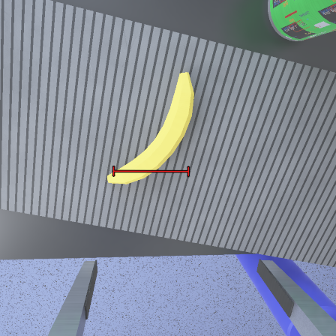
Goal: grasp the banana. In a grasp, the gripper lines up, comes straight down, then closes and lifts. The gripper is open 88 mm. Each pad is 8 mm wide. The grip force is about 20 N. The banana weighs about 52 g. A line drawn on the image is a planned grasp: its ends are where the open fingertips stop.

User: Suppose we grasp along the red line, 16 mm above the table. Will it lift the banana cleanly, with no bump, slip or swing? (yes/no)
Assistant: no
